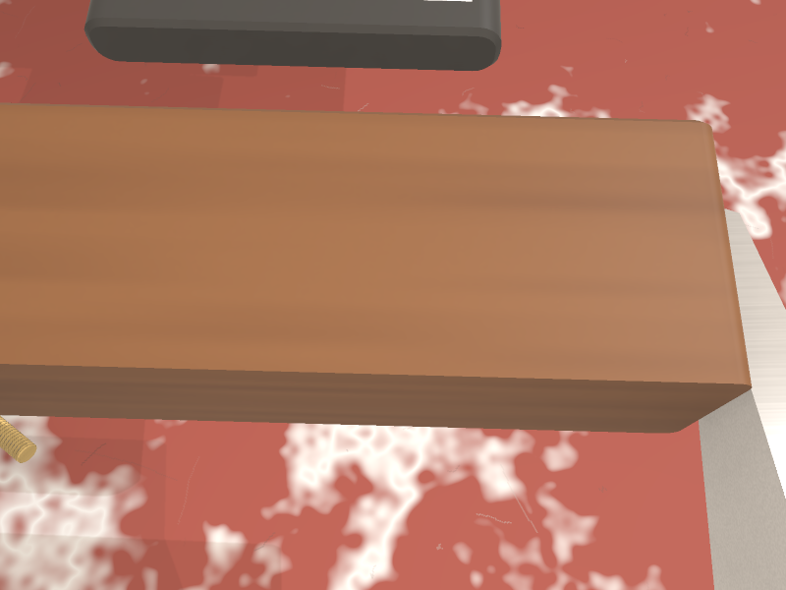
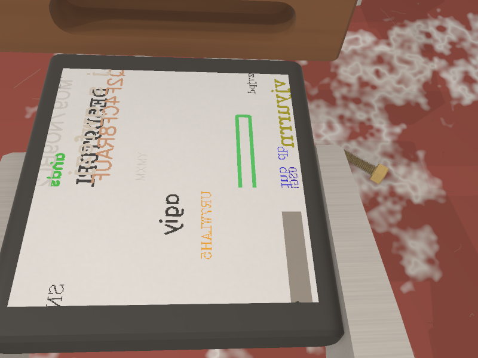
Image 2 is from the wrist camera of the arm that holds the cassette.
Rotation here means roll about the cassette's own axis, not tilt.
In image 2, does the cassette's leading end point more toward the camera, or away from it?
Away
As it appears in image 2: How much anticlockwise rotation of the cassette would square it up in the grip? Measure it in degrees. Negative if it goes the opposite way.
+4
